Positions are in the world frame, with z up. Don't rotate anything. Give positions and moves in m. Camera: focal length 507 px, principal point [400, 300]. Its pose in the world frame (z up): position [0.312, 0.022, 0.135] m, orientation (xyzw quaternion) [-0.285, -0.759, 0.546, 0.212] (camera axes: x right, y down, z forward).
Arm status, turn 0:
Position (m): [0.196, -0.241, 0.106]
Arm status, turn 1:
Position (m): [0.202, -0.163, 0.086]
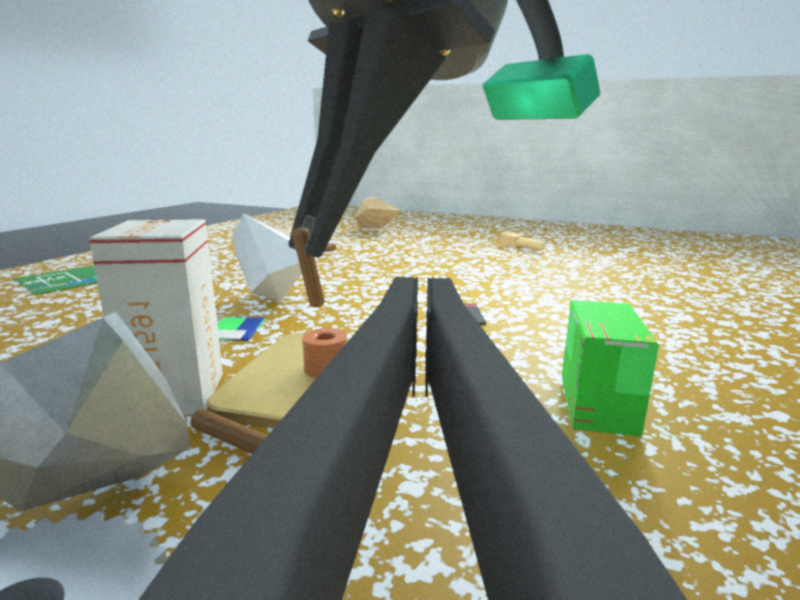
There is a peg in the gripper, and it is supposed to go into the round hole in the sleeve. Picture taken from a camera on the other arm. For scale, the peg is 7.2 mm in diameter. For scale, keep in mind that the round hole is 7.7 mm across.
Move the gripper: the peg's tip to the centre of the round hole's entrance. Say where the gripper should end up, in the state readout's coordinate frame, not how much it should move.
[0.212, -0.143, 0.080]
